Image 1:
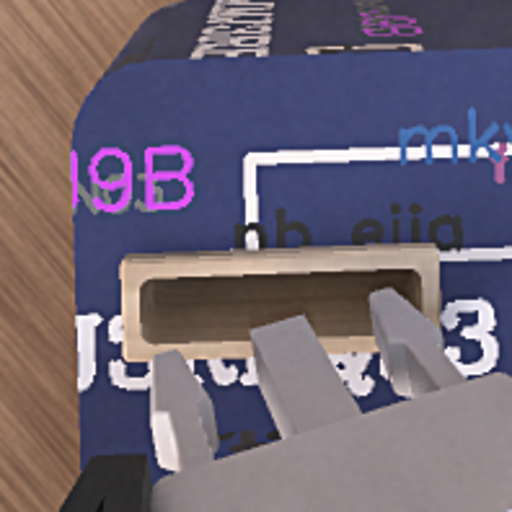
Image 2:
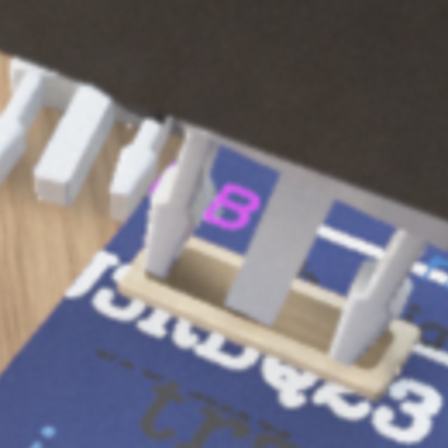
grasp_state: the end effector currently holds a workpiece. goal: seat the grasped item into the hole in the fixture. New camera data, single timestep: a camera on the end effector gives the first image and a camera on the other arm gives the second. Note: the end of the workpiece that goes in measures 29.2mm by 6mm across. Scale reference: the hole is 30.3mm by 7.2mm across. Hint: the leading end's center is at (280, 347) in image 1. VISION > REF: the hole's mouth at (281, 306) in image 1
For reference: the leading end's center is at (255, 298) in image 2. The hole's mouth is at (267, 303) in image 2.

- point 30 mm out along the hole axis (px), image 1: (276, 459)
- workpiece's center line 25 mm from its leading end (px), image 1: (347, 478)
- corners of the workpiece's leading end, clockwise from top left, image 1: (150, 355), (393, 286), (401, 340), (160, 412)
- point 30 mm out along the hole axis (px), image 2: (289, 90)
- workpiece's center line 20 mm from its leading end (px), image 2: (310, 182)
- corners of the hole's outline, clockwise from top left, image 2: (169, 238), (399, 332), (372, 373), (139, 276)
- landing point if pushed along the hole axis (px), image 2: (254, 319)
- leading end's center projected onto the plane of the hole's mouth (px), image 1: (280, 333)

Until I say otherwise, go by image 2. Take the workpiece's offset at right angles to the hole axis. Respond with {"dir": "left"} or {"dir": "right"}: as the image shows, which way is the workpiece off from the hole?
{"dir": "left"}

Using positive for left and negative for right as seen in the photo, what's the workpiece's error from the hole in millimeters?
+1.3 mm

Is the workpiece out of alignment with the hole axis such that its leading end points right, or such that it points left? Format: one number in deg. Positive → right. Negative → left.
-12.6

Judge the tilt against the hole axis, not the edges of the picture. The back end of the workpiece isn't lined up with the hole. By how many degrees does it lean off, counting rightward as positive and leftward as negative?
+12.6°

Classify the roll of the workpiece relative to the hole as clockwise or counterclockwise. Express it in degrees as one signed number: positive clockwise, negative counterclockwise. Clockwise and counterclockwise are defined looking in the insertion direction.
-7.7

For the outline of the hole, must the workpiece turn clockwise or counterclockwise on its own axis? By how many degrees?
clockwise, 7.7°

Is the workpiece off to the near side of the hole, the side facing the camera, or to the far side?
near

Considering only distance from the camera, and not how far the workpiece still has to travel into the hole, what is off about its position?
It is too close to the camera

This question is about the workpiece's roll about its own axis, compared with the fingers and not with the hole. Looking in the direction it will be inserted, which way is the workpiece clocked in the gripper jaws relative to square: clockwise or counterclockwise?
Counterclockwise

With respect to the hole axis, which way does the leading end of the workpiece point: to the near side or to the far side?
far side

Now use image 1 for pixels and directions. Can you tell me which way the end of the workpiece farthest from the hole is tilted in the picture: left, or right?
Right

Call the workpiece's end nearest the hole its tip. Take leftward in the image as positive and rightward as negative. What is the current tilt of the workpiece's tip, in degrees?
14.0°
